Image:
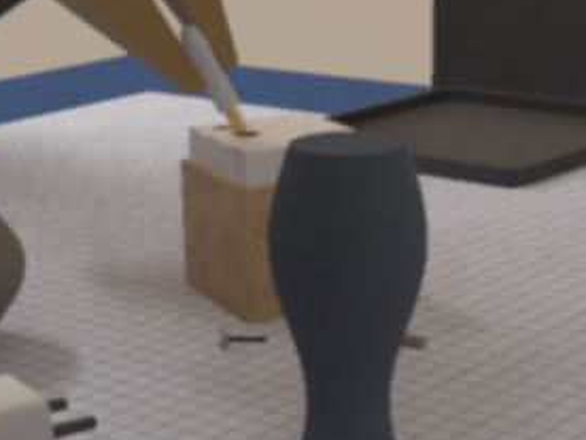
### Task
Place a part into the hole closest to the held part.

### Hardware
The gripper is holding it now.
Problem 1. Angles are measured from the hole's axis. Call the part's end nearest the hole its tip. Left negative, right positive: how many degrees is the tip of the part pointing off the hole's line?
25°
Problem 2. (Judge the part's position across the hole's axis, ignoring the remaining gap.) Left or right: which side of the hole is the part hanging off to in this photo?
left
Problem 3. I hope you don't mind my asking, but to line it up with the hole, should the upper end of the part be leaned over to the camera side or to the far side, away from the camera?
Far side
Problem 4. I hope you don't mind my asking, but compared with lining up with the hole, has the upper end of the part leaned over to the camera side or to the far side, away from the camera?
Camera side
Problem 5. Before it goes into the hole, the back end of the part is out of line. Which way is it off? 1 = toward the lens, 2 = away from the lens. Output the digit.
1
